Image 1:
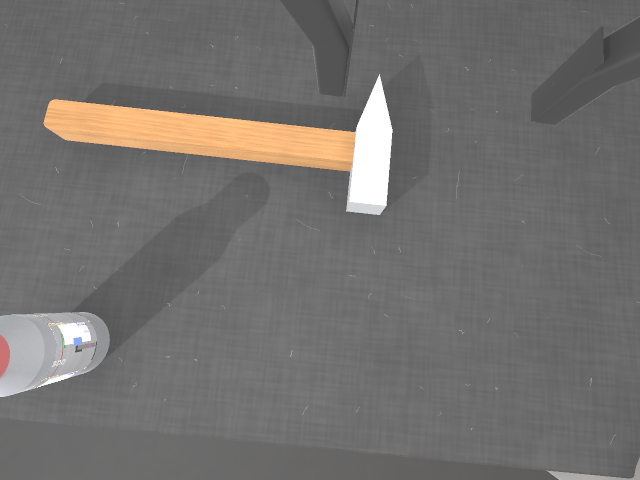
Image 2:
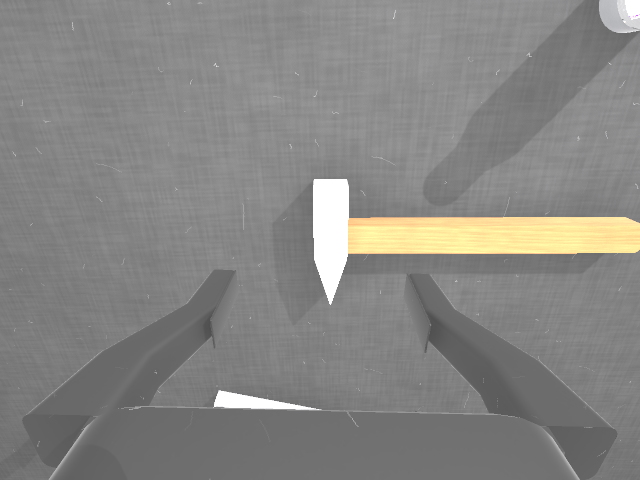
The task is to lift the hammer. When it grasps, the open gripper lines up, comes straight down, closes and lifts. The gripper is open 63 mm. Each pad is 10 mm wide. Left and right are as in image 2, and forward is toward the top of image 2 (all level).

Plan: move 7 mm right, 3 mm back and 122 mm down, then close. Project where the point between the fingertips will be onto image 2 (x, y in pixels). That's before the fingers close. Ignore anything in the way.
[333, 197]

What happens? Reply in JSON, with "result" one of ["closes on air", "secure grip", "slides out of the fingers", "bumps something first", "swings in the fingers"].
{"result": "closes on air"}

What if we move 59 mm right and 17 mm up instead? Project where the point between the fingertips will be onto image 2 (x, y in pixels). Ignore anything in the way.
[499, 312]

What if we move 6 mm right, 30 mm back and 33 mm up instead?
[338, 418]
